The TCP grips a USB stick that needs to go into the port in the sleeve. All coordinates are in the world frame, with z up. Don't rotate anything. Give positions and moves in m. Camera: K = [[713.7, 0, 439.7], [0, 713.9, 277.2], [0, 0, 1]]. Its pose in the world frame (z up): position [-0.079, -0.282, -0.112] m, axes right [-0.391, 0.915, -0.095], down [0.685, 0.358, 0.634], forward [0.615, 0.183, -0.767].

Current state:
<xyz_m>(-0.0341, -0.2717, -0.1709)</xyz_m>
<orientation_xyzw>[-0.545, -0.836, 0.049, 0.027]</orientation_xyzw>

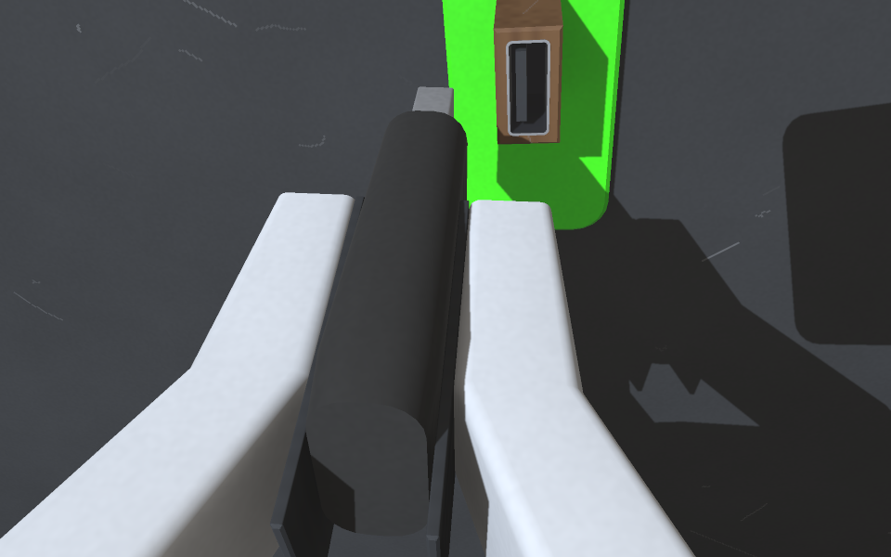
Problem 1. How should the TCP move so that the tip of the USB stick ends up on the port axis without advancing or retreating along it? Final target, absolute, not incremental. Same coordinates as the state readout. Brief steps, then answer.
Now at (-0.0341, -0.2717, -0.1709)
Move by (-0.0086, 0.0088, 0.0000)
x: -0.0341 - 0.0086 = -0.0427
y: -0.2717 + 0.0088 = -0.2629
z: -0.1709 + 0.0000 = -0.1709
Answer: (-0.0427, -0.2629, -0.1709)
